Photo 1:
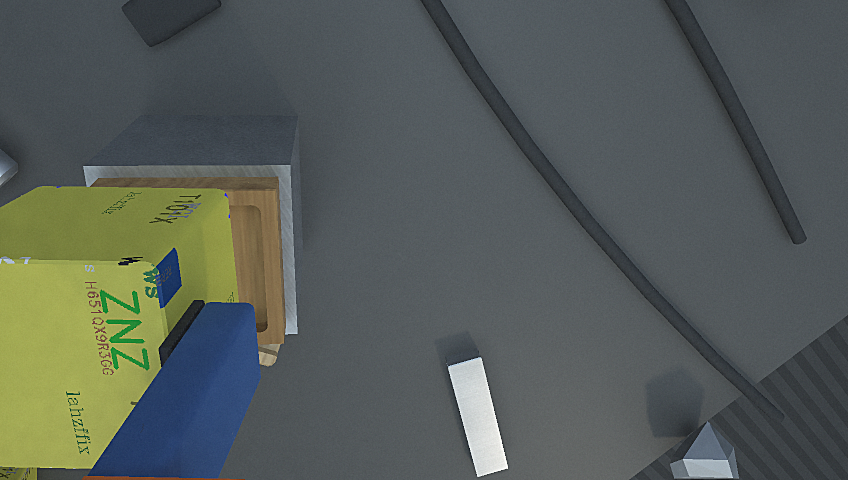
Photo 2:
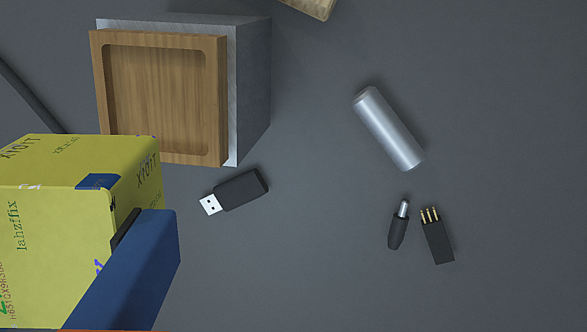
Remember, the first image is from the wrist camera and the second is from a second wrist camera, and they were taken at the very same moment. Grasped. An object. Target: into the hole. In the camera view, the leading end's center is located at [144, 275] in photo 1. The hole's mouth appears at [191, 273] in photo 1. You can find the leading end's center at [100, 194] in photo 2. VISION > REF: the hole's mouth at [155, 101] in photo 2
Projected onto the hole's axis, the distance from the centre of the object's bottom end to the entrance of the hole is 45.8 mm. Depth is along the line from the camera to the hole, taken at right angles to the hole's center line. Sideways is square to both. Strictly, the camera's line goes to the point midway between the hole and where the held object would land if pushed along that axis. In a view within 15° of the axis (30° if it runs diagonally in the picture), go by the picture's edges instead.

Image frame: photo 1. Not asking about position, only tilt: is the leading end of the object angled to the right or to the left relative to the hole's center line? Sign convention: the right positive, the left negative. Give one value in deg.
8
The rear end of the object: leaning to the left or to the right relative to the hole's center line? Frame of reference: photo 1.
Left
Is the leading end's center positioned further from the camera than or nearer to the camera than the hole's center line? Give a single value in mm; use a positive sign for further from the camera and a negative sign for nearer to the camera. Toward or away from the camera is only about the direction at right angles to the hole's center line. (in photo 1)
-19
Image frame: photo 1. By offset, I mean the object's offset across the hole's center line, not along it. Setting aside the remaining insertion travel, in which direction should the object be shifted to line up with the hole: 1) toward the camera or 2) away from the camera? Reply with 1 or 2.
2
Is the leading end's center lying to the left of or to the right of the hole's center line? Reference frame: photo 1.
Left
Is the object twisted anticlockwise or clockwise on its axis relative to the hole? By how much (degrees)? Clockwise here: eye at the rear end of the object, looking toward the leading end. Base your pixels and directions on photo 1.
1° anticlockwise
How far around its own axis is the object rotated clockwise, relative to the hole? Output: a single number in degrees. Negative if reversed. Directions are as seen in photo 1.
-1
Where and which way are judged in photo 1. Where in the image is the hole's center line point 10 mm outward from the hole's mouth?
[185, 288]
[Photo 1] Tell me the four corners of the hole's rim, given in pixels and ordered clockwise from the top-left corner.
[105, 207], [260, 205], [268, 332], [126, 337]
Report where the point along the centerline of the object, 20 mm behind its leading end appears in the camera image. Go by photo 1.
[104, 317]
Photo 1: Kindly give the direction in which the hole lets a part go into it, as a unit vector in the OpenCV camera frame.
[-0.14, -0.39, 0.91]
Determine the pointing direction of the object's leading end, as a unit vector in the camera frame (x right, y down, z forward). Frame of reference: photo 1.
[0.02, -0.37, 0.93]
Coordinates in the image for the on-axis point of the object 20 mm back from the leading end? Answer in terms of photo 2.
[73, 224]
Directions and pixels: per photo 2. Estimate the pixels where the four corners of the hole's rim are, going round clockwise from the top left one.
[100, 43], [205, 50], [208, 156], [111, 147]
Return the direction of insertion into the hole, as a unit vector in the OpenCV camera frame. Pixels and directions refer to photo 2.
[0.17, -0.35, 0.92]
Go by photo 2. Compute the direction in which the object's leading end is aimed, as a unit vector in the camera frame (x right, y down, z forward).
[0.02, -0.37, 0.93]
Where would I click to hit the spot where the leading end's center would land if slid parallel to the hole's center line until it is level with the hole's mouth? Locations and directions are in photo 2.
[160, 151]
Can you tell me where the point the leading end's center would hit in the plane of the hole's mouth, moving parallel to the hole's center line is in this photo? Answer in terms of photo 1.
[182, 206]
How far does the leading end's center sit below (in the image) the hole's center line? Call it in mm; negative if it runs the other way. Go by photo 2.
18
